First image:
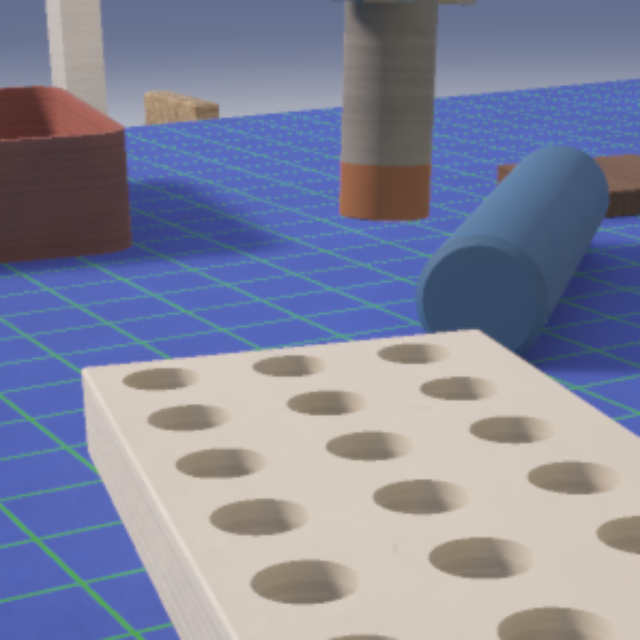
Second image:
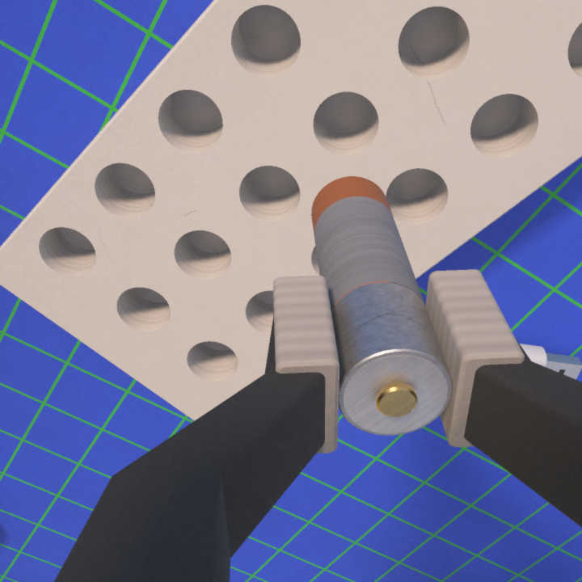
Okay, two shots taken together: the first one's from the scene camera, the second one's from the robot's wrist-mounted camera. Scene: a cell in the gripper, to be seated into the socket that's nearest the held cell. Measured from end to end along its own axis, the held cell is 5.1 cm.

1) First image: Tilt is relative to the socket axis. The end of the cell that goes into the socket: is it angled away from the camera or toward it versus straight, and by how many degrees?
Toward the camera, 5°
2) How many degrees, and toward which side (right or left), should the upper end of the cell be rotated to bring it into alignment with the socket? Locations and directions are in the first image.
2° to the left
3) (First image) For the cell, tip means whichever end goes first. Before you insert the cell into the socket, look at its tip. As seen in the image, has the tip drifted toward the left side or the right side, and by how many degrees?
The left side, 2 degrees
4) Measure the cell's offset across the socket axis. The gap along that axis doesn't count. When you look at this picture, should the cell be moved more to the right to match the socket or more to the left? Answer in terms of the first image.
left
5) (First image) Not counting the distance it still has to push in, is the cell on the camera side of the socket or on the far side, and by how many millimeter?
On the camera side, 1 mm.
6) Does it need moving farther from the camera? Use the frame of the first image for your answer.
Yes.
